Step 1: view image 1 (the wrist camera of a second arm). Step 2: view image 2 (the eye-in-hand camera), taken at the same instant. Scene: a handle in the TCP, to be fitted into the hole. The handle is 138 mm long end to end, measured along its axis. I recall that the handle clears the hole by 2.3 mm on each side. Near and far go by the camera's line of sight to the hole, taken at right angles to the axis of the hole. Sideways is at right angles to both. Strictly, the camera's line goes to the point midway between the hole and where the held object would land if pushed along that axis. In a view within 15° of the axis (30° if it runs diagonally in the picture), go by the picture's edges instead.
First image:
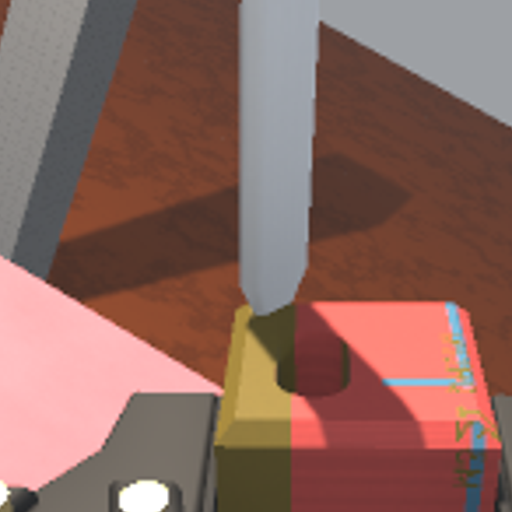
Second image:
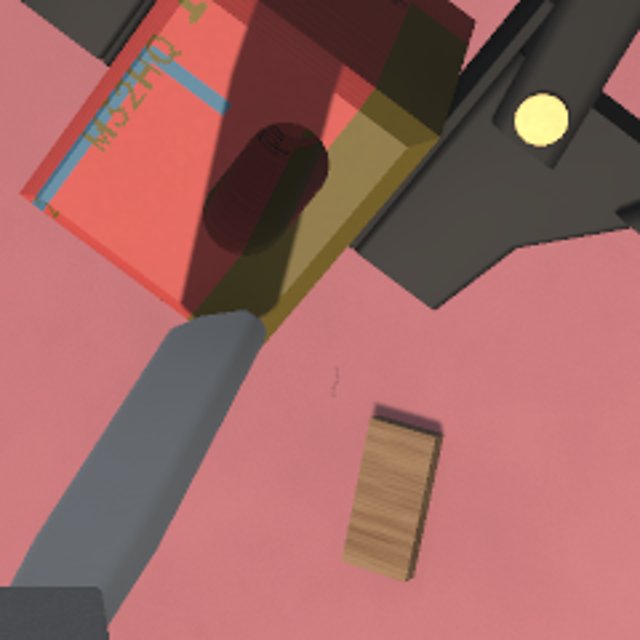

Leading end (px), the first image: x=272, y=305
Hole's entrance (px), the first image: x=313, y=362
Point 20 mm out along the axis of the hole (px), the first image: x=314, y=177
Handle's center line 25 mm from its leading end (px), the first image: x=278, y=88
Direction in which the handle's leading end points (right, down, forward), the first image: [-0.03, 0.80, 0.60]
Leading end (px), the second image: x=223, y=322
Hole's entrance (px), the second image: x=264, y=190
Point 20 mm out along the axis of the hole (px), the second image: x=223, y=270
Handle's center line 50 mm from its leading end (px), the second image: x=92, y=548
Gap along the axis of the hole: 0.2 mm
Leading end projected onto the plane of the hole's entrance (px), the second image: x=224, y=321
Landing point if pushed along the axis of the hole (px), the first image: x=272, y=307
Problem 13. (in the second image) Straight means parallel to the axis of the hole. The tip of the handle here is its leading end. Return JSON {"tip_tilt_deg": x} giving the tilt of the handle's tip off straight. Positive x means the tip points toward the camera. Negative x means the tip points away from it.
{"tip_tilt_deg": -3.4}
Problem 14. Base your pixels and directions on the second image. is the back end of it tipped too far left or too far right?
left
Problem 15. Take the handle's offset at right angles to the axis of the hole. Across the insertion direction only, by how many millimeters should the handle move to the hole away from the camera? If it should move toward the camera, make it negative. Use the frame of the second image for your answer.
-13.6 mm
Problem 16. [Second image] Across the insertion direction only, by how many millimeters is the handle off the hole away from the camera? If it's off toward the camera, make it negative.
+13.6 mm
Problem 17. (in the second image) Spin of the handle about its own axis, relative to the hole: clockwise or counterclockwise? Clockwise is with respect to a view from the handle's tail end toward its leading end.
Clockwise
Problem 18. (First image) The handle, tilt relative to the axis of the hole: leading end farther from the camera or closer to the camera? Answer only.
Farther
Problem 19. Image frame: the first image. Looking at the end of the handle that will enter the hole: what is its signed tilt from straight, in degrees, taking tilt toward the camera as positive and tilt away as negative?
-3.1°
